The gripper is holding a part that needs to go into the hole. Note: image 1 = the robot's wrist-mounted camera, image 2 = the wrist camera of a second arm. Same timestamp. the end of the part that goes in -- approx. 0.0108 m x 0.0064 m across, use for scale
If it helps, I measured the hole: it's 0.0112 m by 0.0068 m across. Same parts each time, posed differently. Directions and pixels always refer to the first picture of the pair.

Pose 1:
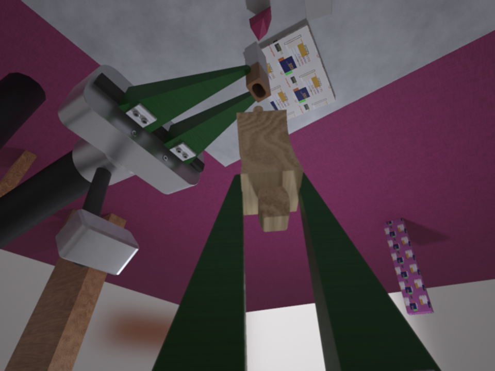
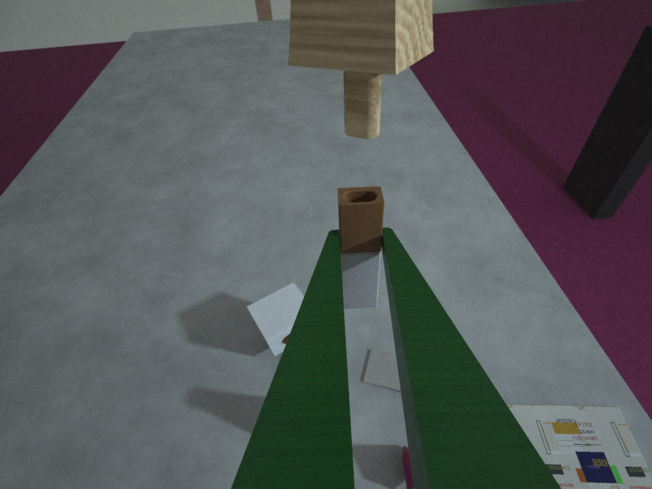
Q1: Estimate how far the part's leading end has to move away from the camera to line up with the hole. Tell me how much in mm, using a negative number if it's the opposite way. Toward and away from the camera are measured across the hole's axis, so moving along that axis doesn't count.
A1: -0.9
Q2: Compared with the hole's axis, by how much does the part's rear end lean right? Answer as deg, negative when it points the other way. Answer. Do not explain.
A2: 2
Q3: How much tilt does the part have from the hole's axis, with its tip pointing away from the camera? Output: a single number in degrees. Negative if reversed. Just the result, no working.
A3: 1
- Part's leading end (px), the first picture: (258, 112)
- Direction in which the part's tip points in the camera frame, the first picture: [-0.07, -0.75, 0.66]

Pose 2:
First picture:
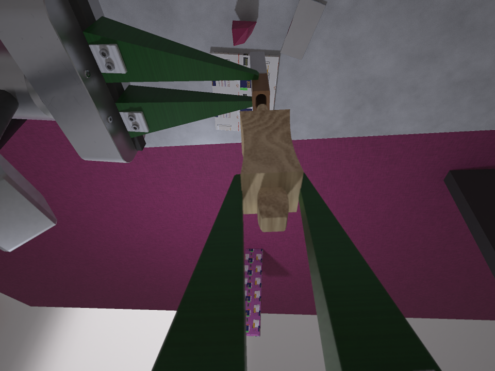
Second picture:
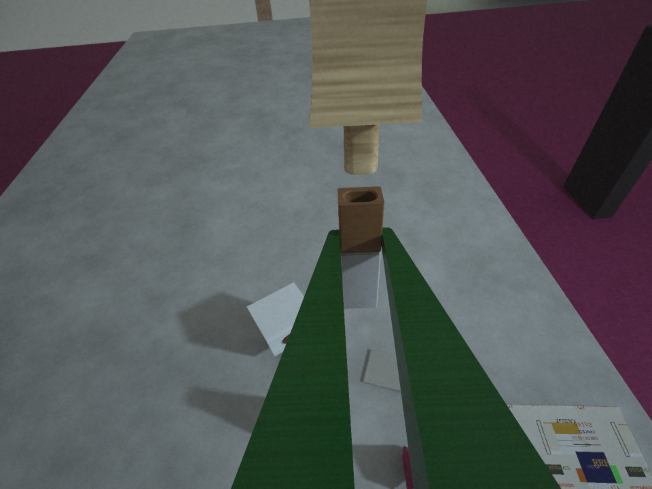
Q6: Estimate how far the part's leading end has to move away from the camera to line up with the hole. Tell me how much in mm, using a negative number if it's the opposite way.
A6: 0.0
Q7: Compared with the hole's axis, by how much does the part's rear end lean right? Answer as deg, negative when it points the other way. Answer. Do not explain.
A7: 0
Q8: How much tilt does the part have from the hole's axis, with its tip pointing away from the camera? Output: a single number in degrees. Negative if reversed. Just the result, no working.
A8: 0
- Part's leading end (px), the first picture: (262, 111)
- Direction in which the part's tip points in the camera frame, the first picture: [-0.03, -0.76, 0.64]

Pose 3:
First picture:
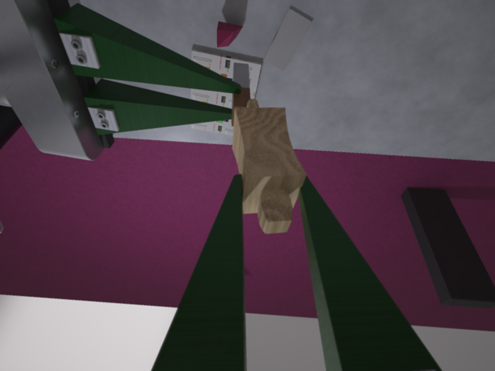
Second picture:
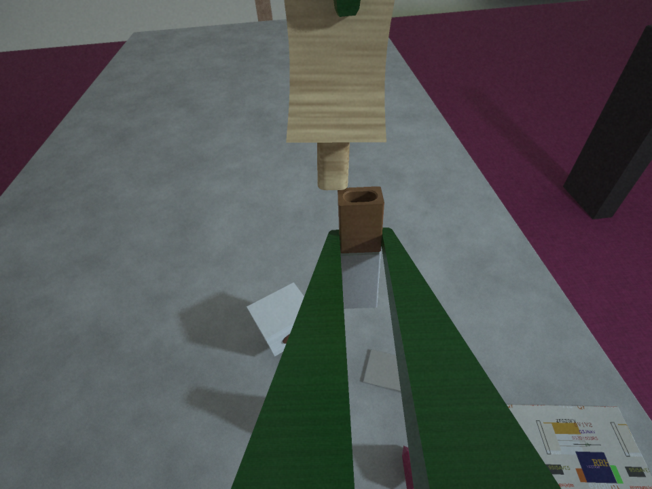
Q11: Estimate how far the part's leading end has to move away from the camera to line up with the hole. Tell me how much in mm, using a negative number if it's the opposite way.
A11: 8.5
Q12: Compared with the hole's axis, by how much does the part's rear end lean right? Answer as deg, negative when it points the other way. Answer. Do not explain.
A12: 6
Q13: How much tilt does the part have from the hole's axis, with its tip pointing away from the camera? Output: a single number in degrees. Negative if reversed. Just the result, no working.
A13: -4
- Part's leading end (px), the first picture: (252, 105)
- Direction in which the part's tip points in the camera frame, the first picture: [-0.13, -0.81, 0.57]

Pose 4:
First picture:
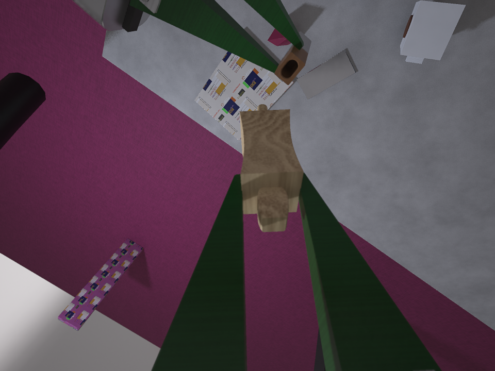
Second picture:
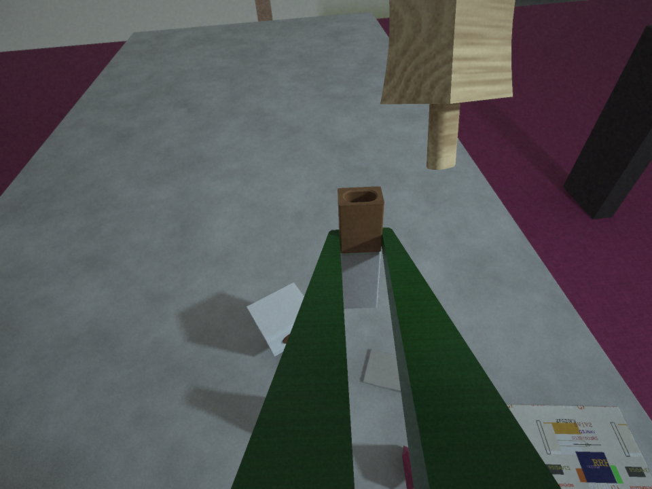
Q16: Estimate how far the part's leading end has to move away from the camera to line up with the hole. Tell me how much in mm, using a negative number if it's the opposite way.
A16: -26.4
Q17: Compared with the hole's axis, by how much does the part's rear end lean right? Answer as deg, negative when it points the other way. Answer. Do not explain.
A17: 17
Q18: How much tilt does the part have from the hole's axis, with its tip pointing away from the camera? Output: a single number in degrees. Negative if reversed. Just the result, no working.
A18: -4
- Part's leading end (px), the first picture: (262, 111)
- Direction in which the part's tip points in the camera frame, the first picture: [-0.03, -0.76, 0.64]
